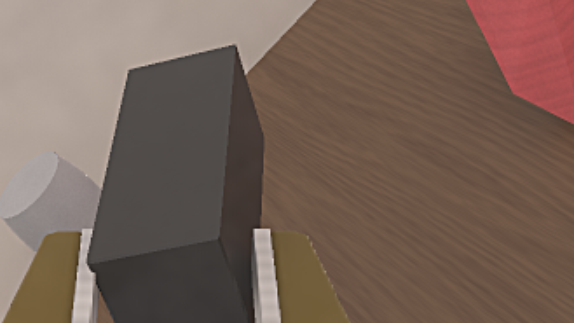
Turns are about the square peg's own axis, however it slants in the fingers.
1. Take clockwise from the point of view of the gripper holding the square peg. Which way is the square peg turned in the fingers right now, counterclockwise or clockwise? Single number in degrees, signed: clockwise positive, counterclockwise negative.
-17.4
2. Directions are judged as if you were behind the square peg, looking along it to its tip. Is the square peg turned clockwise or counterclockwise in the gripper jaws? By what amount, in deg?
17.4° counterclockwise
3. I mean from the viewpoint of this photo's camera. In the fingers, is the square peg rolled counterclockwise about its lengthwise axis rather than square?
Yes
